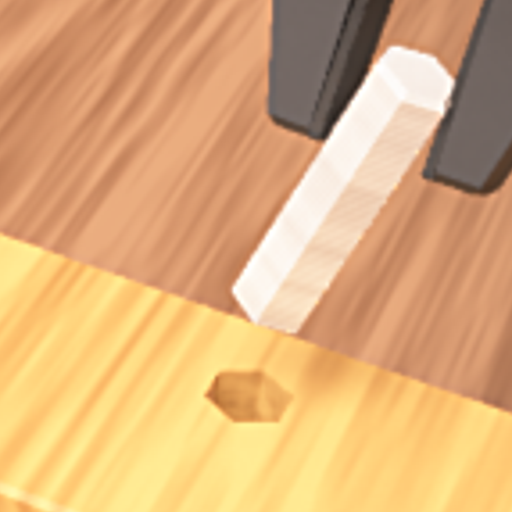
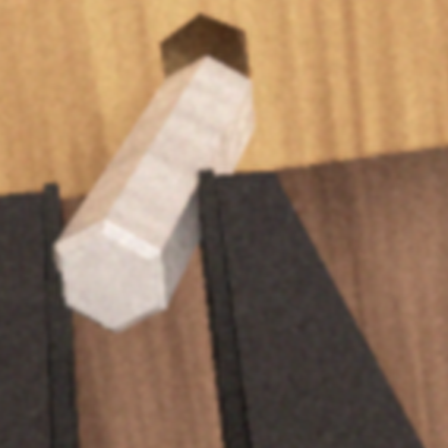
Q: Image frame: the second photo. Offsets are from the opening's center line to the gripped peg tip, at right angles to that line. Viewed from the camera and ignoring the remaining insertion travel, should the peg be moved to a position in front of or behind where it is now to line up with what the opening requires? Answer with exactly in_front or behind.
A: behind
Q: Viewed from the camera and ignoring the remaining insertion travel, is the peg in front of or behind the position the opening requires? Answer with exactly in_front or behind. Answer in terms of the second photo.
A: in_front
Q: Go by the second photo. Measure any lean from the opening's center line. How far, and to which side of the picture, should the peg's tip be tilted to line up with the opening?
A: 17° to the left
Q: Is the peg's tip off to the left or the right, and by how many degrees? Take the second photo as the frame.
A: The right, 17°
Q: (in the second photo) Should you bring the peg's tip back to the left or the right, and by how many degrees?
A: The left, 17°
